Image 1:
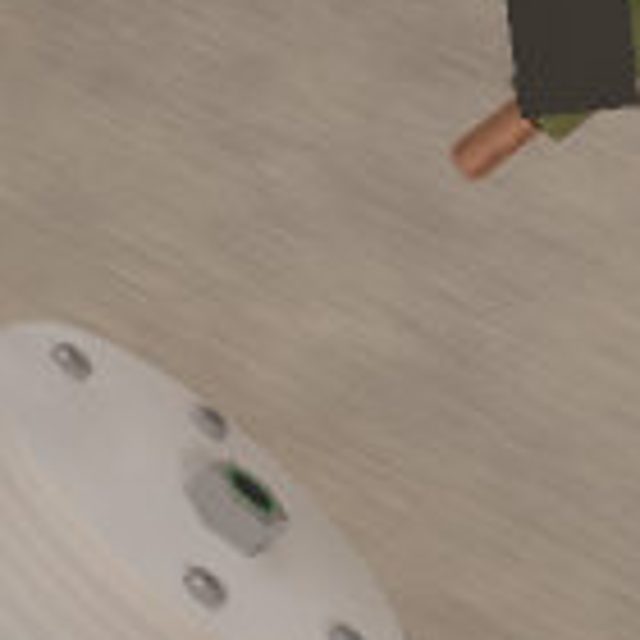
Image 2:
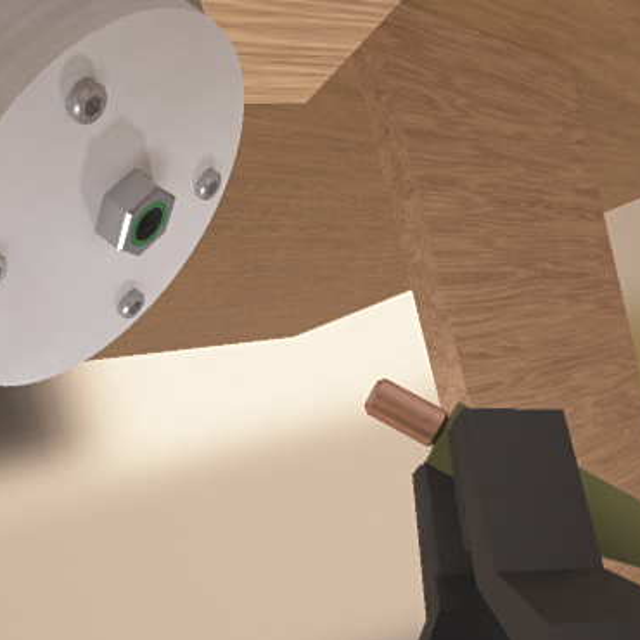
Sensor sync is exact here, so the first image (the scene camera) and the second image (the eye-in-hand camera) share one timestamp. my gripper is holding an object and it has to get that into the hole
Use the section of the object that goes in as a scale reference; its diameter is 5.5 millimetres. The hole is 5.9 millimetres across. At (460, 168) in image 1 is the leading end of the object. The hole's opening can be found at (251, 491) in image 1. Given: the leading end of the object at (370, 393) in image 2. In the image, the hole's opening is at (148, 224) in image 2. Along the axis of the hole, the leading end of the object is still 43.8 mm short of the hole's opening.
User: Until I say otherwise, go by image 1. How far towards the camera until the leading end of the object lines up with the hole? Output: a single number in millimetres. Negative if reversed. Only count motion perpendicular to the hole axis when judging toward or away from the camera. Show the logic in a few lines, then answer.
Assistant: Image 1: tip at (460, 168), hole at (251, 491)
Image 2: tip at (370, 393), hole at (148, 224)
Let g be the gap along the axis, d the offset away from image 1's camera, and s the offset to the right in image 1
s ≈ -6.8 mm
In image 1 it looks 44.2 mm out along the axis: 0.95 g + 0.31 d = 44.2
In image 2 it looks -0.3 mm across the axis (down is positive): -0.65 d - 0.76 s = -0.3
Solving: g = 43.8 mm, d = 8.4 mm
Answer: +8.4
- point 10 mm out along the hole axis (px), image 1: (305, 430)
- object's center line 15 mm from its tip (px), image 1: (560, 89)
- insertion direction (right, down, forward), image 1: [-0.64, 0.74, 0.20]
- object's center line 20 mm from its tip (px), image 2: (500, 463)
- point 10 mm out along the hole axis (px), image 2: (200, 263)
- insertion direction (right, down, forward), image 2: [-0.79, -0.61, 0.05]
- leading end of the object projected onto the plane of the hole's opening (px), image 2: (120, 199)
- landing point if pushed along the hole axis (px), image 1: (222, 436)

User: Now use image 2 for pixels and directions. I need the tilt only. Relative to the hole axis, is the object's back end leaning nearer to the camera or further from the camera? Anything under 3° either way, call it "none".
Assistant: further

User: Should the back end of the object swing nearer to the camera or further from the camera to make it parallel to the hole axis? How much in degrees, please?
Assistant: 5° nearer

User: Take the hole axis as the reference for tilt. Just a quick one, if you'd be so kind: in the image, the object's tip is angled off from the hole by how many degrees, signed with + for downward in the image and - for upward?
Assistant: +9°

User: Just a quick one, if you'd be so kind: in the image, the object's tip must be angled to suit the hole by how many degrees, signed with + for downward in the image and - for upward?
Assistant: -9°
